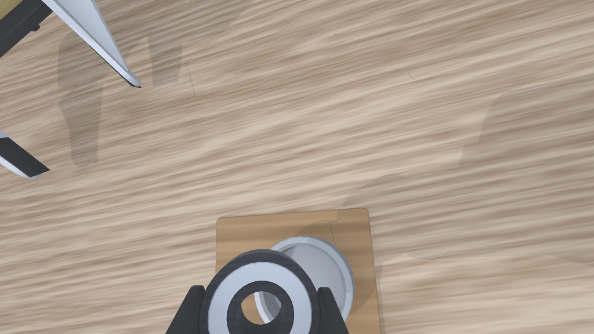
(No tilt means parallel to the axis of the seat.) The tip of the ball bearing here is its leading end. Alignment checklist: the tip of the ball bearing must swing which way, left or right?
right
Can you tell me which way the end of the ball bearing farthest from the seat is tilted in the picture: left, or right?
Right
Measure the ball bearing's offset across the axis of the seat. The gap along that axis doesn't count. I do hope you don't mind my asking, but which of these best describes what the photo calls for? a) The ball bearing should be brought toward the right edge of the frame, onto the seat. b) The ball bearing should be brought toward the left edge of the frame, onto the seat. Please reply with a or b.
a
